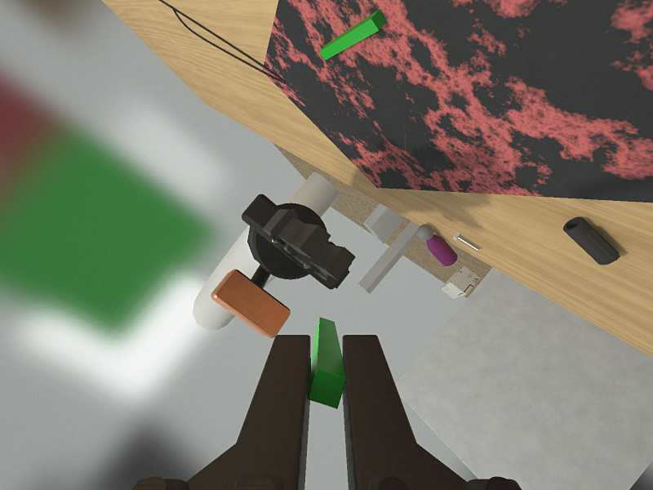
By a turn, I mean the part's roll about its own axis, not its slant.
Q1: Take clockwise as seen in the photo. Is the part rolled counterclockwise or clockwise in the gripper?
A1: clockwise
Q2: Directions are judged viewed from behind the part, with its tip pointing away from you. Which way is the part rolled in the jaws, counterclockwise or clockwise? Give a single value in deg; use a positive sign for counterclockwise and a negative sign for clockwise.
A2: -18
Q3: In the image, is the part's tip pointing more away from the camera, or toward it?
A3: away
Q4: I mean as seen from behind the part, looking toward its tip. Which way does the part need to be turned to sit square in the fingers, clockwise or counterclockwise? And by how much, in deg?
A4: counterclockwise, 18°
